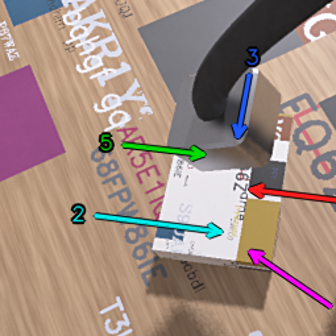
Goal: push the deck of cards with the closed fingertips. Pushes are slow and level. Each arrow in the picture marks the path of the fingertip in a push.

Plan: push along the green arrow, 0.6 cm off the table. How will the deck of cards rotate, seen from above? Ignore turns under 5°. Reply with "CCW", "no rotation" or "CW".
CW
